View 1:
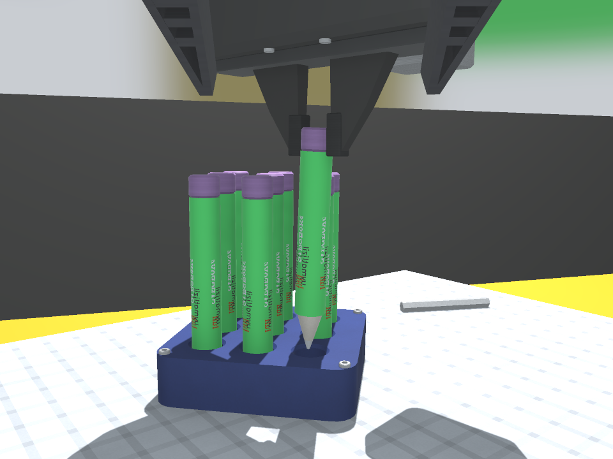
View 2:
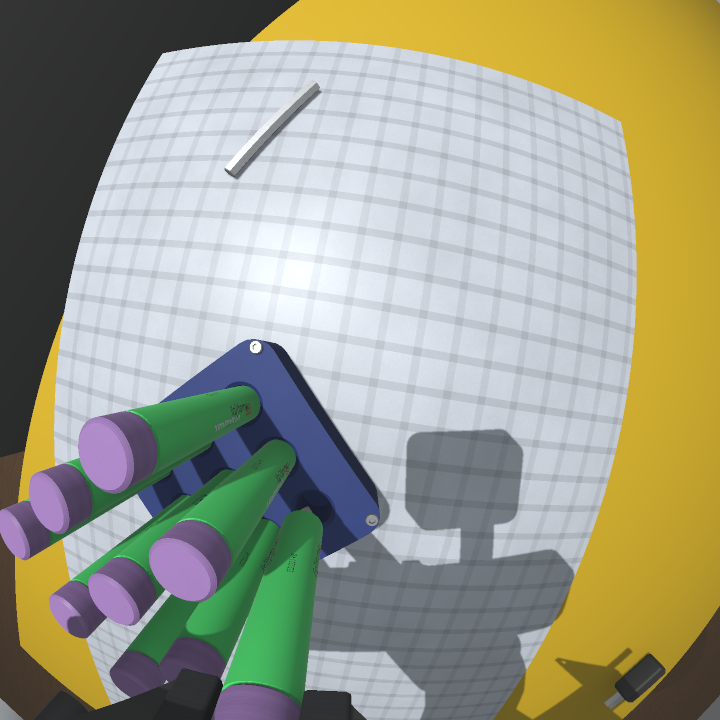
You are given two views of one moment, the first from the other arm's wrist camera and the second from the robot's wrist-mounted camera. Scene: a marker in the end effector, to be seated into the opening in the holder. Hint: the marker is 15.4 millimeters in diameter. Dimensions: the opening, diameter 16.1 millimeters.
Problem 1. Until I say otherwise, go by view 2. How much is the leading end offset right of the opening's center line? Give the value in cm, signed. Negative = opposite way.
-0.24
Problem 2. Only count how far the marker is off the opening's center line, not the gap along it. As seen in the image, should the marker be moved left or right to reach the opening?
Right
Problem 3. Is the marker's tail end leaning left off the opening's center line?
No
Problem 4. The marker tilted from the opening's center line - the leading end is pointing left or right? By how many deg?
Left, 2.3°
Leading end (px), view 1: [308, 348]
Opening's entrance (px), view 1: [310, 350]
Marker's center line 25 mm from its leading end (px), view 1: [310, 300]
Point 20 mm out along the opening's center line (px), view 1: [310, 311]
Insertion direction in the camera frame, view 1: [-0.01, 0.99, 0.14]
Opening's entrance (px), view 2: [312, 510]
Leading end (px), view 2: [307, 508]
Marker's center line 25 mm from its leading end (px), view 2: [300, 535]
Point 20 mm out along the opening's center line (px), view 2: [306, 531]
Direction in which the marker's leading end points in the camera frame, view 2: [-0.04, 0.00, 1.00]
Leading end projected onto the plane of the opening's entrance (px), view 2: [307, 507]
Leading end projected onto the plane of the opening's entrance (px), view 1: [308, 348]
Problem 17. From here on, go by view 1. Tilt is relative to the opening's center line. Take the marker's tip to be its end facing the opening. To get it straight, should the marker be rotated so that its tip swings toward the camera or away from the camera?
Toward the camera
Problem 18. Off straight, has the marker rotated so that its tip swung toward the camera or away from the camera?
Away from the camera
